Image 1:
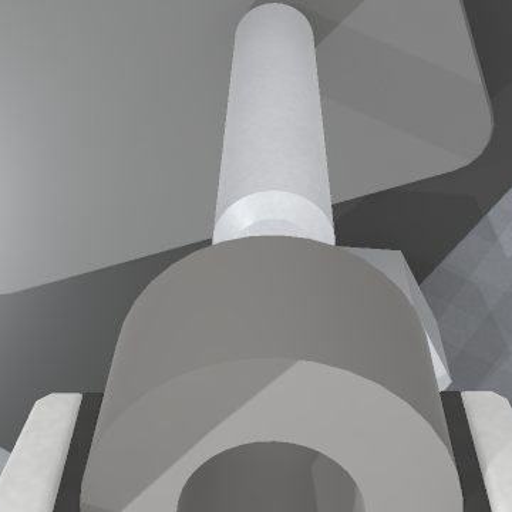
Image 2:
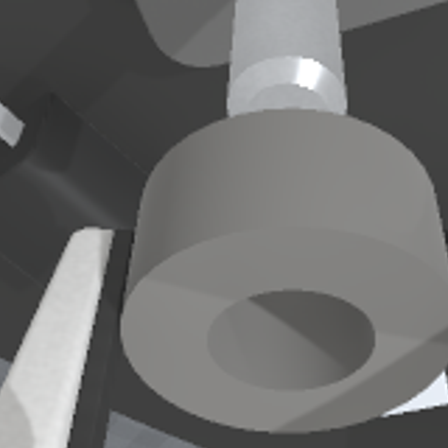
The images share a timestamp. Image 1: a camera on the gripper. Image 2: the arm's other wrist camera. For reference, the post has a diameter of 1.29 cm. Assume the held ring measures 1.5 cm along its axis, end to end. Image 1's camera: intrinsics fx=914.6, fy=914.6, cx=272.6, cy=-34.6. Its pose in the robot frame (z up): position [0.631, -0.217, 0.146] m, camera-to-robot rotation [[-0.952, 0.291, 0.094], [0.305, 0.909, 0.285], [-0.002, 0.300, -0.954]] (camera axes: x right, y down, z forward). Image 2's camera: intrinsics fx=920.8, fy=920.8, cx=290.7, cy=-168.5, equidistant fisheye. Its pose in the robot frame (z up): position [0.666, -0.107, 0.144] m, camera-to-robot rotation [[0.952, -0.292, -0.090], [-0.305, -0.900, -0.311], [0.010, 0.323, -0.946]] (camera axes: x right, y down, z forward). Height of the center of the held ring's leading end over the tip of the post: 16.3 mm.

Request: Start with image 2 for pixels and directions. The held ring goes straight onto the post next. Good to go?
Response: Yes. It's lined up and straight, so guide it straight on.
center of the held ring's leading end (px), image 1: (272, 370)
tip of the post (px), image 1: (273, 256)
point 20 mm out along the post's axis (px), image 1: (273, 403)
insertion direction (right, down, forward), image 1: [0.00, -0.30, 0.95]
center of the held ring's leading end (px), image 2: (288, 221)
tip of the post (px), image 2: (287, 117)
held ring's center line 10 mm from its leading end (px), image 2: (290, 302)
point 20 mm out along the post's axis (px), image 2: (288, 249)
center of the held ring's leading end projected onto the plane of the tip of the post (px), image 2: (287, 117)
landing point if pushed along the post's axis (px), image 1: (273, 255)
